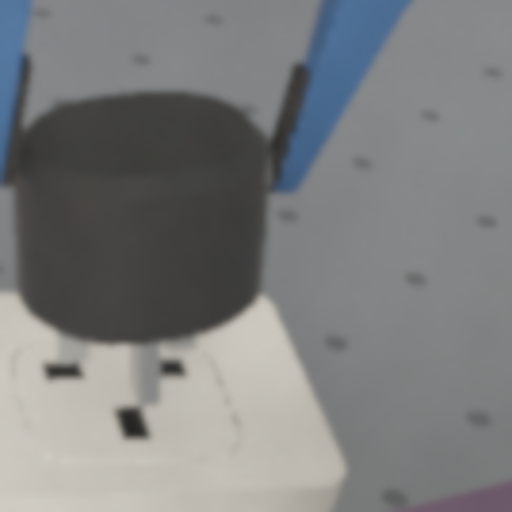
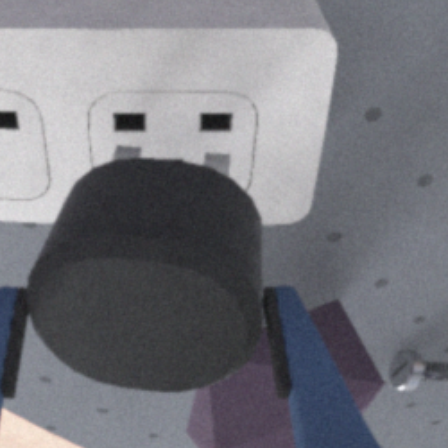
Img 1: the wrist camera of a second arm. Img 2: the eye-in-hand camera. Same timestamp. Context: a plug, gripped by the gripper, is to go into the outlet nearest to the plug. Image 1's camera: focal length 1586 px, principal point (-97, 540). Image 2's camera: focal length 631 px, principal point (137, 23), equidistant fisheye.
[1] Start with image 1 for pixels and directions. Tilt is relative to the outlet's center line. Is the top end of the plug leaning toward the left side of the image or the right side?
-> Left side

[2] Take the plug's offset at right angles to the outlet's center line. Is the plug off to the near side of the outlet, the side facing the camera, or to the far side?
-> near

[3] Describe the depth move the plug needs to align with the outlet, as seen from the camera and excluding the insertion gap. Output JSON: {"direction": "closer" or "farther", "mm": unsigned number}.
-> {"direction": "farther", "mm": 4.2}

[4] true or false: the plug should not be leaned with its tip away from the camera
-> false

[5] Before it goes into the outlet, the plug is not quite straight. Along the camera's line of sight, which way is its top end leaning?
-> Away from the camera

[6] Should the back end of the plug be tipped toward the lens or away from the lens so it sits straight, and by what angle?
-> Toward the lens, 6°

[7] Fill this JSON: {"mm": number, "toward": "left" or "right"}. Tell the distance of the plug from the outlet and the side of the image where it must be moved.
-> {"mm": 1.4, "toward": "left"}

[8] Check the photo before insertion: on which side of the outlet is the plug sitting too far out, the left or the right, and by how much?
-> The right, 1.4 mm

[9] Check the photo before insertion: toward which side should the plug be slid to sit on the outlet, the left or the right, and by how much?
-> The left, 1.4 mm
